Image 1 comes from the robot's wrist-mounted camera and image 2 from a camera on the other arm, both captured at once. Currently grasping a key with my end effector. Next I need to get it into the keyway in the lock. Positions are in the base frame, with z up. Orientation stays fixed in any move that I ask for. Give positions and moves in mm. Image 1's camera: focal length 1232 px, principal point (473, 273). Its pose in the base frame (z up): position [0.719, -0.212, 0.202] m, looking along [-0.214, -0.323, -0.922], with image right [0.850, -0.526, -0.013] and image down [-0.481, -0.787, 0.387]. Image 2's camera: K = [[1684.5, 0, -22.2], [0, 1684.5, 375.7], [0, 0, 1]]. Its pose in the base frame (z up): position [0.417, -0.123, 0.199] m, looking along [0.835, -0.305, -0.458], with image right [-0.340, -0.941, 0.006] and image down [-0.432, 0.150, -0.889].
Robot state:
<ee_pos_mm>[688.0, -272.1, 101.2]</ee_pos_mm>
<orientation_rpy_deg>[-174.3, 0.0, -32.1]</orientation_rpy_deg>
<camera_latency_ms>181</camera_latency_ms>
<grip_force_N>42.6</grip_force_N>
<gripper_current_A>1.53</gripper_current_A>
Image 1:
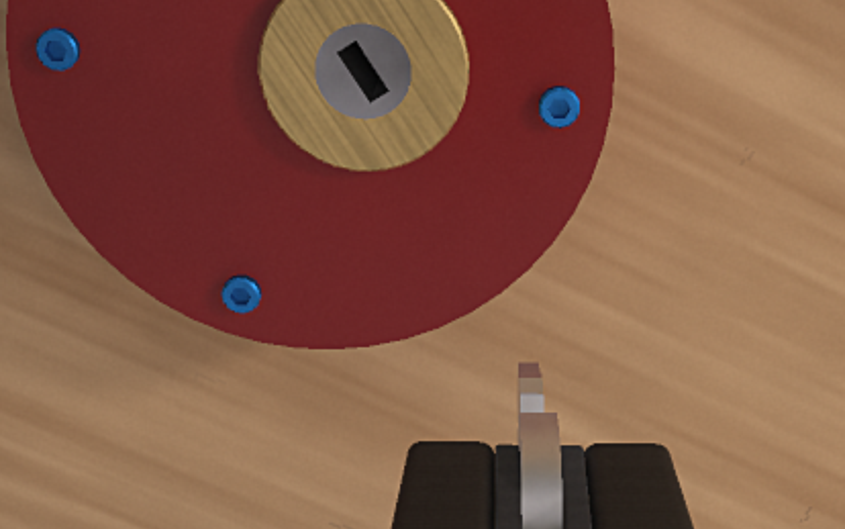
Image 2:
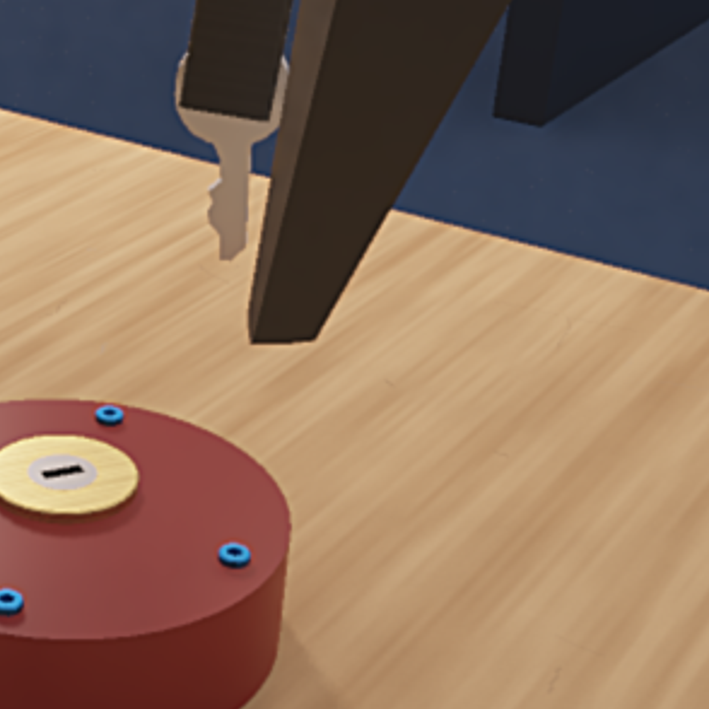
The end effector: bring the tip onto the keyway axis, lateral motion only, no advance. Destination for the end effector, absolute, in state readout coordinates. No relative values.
[683.0, -236.6, 101.2]

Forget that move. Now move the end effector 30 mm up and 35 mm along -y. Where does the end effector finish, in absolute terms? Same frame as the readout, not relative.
[688.0, -307.1, 131.2]
